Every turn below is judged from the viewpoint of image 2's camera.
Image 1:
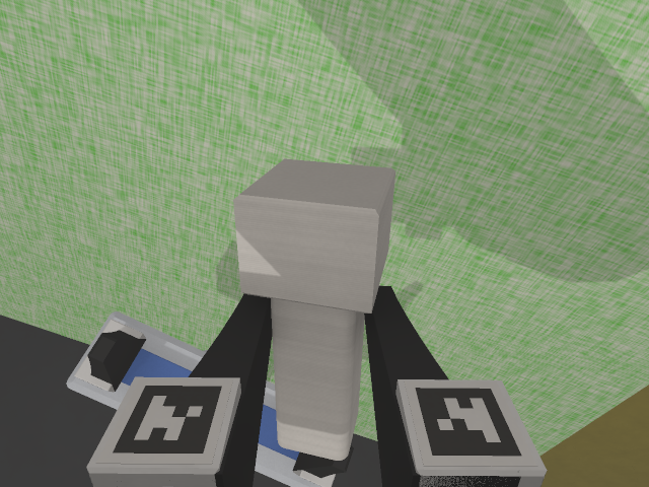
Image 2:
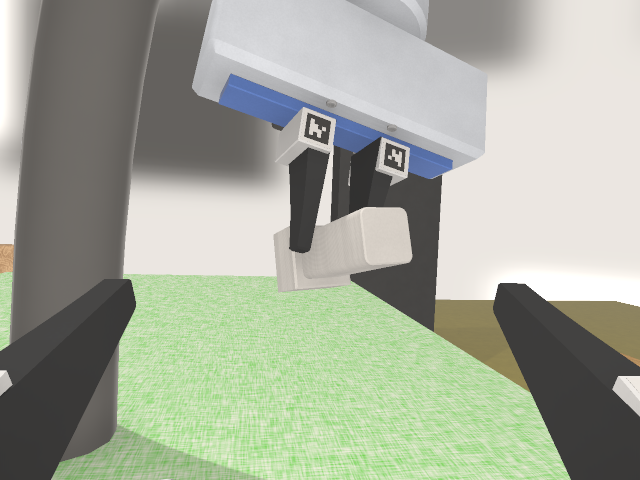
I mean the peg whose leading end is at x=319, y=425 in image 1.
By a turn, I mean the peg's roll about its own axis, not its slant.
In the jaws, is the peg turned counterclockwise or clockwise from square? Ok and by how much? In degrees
Counterclockwise, 15°
